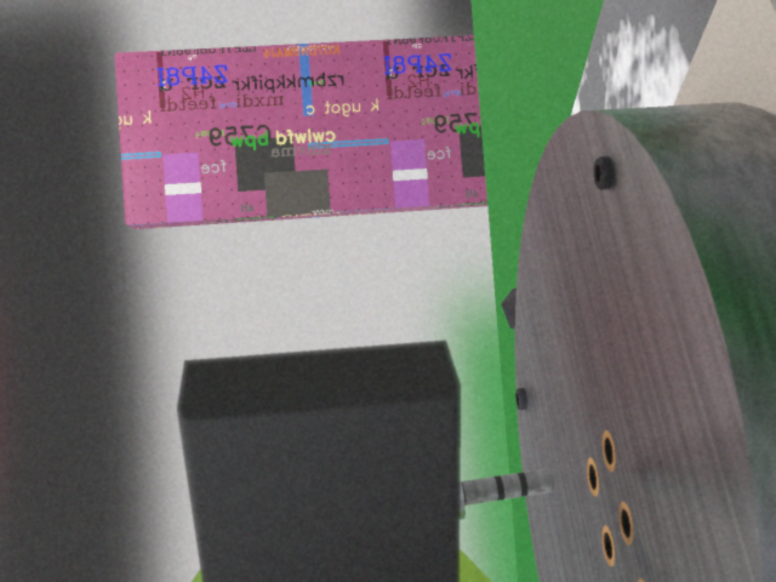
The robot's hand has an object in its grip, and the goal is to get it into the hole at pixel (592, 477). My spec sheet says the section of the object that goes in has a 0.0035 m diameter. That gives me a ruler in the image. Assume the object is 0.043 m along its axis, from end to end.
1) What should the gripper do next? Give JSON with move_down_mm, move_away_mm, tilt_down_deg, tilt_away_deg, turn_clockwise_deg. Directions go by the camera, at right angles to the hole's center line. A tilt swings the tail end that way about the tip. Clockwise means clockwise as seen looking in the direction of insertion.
{"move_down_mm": 0.1, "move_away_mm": 4.6, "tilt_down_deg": -3, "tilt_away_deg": 0, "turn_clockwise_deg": 0}
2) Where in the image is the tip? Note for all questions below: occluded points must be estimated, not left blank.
(552, 479)
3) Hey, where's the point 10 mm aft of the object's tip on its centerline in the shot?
(486, 489)
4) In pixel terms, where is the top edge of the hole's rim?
(591, 464)
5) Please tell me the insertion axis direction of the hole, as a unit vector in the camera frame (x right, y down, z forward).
[0.99, -0.07, 0.09]
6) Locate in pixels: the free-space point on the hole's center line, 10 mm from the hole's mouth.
(529, 482)
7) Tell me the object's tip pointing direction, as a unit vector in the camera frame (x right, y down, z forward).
[0.99, -0.13, 0.10]
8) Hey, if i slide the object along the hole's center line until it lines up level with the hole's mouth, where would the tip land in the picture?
(601, 475)
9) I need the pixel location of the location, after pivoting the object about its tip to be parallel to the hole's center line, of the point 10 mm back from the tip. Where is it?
(486, 485)
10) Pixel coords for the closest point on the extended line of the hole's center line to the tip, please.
(545, 481)
